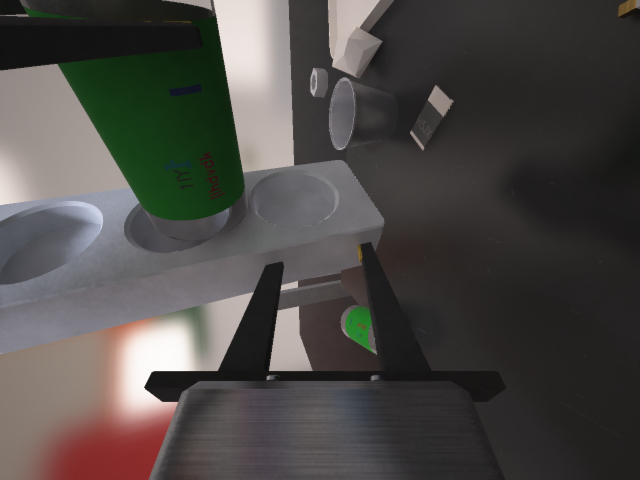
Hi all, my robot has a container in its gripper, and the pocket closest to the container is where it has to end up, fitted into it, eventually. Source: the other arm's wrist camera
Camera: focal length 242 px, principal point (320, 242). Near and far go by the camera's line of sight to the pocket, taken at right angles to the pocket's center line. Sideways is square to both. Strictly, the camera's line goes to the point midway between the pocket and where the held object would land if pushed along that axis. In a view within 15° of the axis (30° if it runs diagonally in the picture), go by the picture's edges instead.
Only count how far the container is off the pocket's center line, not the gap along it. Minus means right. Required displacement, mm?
11 mm
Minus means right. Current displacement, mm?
-11 mm
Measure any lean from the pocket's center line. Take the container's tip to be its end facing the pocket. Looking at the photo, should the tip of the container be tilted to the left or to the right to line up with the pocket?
To the right.
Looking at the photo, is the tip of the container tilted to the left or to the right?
To the left.
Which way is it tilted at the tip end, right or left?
left
